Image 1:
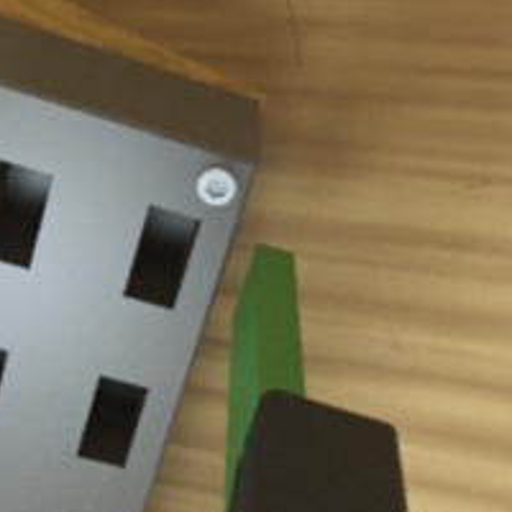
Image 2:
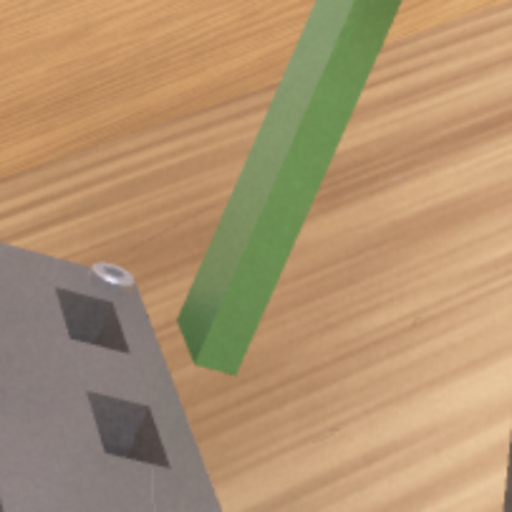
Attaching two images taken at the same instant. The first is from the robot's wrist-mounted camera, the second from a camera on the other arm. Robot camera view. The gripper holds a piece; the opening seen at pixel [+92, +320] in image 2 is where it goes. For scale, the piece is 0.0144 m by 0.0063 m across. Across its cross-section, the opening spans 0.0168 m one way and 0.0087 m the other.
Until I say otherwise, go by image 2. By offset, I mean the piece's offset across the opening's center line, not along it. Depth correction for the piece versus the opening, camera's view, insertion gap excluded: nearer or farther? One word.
nearer
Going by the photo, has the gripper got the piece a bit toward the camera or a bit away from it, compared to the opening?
A bit away from the camera, 5.8 mm.
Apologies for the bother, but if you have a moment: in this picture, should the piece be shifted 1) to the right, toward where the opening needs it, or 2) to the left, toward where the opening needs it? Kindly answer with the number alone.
2
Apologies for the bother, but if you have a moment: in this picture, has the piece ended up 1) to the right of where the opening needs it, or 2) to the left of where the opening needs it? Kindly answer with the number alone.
1
